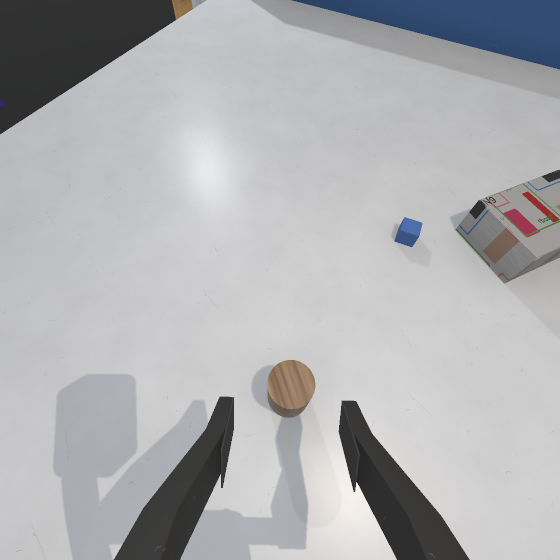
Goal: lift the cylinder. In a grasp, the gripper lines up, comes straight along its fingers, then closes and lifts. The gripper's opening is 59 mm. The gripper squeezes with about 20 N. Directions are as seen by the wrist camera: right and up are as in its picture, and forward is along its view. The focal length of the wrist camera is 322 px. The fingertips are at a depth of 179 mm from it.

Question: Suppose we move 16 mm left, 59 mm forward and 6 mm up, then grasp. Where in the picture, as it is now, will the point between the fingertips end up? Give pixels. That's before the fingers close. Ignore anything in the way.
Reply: [263, 372]

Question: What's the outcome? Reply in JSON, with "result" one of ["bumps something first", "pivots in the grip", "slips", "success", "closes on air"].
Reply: {"result": "bumps something first"}
